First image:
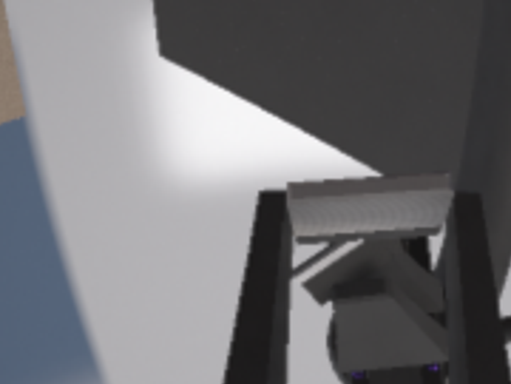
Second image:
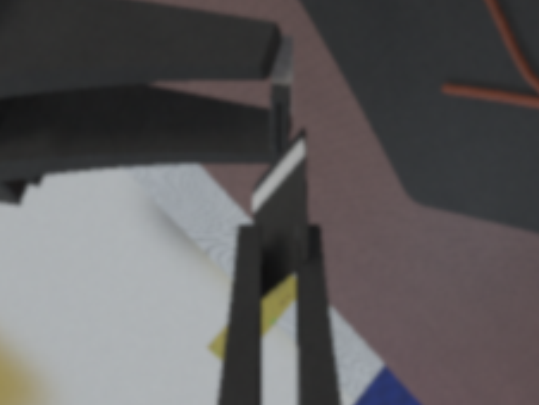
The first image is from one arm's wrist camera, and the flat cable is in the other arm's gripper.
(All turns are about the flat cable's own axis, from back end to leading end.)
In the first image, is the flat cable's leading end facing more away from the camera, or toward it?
toward
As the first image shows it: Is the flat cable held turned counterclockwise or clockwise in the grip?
counterclockwise
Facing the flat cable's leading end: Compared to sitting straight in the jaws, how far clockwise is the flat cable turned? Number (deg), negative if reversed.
-28.6
